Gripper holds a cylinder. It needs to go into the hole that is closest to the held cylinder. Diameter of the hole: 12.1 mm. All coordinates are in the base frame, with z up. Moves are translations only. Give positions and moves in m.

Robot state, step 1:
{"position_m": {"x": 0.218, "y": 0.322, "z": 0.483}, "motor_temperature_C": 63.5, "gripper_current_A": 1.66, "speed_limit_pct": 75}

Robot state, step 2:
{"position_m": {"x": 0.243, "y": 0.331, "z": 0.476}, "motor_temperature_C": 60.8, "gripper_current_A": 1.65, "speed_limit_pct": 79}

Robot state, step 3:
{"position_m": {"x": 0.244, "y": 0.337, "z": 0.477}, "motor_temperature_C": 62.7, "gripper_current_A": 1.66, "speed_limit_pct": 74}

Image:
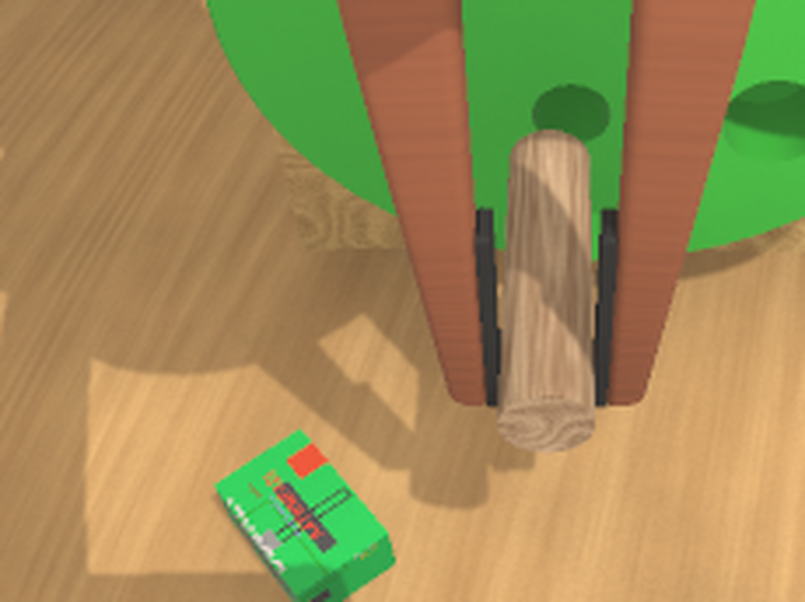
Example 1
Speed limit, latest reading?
74%
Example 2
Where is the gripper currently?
{"x": 0.244, "y": 0.337, "z": 0.477}
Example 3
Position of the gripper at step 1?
{"x": 0.218, "y": 0.322, "z": 0.483}
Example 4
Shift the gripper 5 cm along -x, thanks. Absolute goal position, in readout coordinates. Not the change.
{"x": 0.194, "y": 0.337, "z": 0.477}
